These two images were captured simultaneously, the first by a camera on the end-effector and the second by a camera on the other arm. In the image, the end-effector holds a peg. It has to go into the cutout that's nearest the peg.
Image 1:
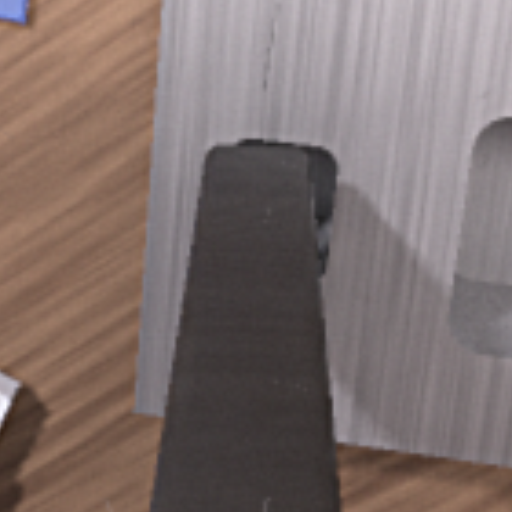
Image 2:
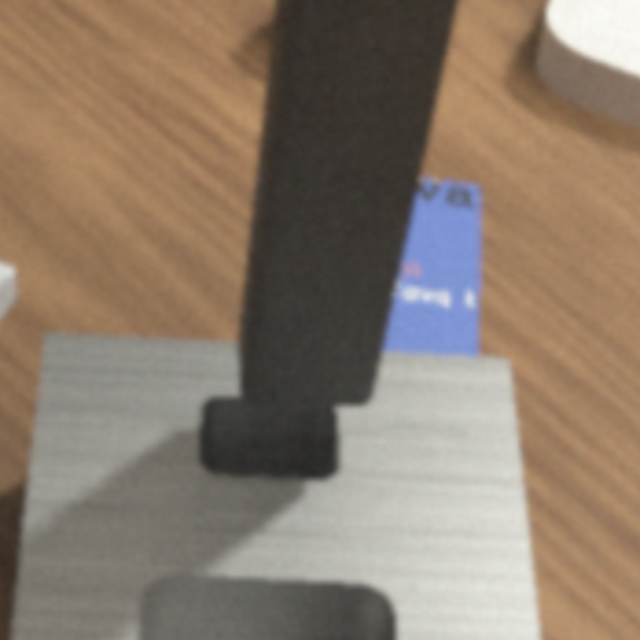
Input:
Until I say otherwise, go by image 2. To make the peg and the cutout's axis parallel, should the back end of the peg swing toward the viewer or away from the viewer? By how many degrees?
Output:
6 deg away

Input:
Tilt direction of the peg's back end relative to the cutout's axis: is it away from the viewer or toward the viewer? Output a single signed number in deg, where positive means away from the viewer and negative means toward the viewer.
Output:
-6

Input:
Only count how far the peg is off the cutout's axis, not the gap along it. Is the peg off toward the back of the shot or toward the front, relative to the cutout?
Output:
Toward the back

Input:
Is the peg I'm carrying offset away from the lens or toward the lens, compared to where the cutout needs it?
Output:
It's offset away from the lens.

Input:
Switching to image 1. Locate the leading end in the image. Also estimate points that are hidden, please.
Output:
(255, 211)

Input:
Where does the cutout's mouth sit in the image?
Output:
(277, 212)

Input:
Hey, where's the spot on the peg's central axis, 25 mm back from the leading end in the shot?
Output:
(253, 287)

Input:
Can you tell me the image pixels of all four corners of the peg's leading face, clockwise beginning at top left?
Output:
(213, 149), (301, 152), (296, 272), (210, 269)

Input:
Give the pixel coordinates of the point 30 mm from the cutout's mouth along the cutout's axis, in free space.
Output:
(252, 297)

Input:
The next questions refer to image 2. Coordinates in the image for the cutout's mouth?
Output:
(269, 437)

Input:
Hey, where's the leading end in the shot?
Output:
(304, 371)

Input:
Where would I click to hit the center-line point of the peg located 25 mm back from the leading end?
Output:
(324, 249)

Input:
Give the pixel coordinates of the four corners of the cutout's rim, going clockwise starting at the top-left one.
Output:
(200, 393), (338, 401), (340, 482), (197, 474)

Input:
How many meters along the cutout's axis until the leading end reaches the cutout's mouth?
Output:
0.0116 m

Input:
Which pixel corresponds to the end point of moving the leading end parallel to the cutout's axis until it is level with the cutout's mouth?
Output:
(296, 427)

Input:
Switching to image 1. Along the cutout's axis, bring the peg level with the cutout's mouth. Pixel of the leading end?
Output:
(265, 183)

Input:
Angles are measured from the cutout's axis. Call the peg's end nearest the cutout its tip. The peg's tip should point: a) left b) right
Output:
b

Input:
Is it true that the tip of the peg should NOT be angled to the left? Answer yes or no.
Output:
yes
